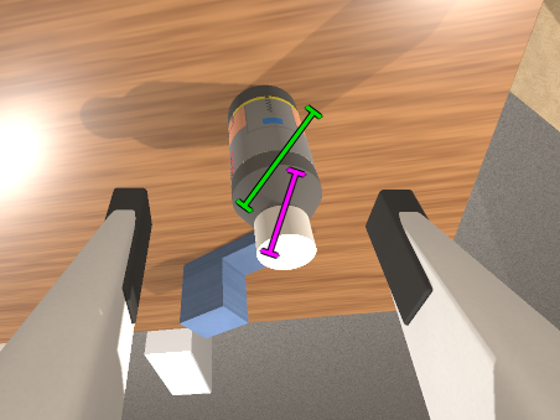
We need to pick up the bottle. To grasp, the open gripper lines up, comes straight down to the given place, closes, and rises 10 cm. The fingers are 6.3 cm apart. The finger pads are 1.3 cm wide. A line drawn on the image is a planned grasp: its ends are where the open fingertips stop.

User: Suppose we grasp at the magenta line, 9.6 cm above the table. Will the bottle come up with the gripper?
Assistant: Yes
